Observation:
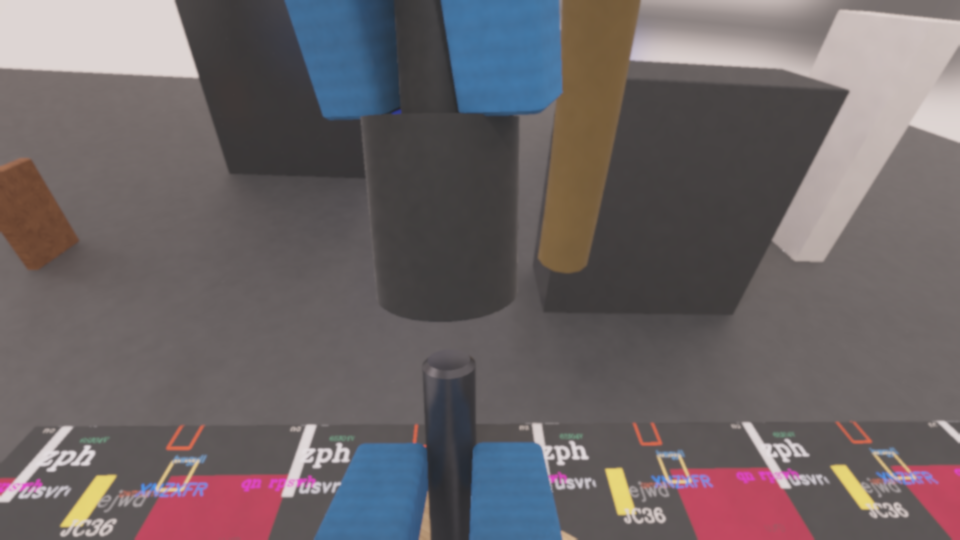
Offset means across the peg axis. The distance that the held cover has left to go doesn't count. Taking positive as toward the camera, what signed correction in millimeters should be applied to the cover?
+4.0 mm
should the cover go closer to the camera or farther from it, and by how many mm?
closer to the camera, 4.0 mm
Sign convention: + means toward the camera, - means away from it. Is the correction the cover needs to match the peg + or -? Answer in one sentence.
The correction is +.
